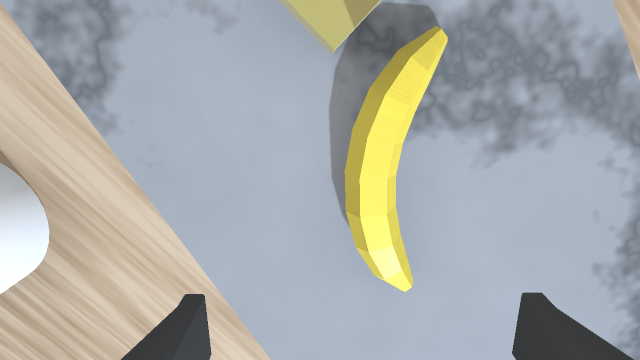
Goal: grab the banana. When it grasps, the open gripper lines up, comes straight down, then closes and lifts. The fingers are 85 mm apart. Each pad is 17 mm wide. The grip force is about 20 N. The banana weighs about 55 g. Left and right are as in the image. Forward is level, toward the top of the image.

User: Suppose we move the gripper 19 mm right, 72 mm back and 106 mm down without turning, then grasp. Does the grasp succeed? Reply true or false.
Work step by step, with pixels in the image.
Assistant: Open fingertips: (300, 311) and (442, 310)
Their height above the table: 12 mm
Way in: clear.
Between the pads: nothing. They close 8 mm to the side of it.
Answer: false
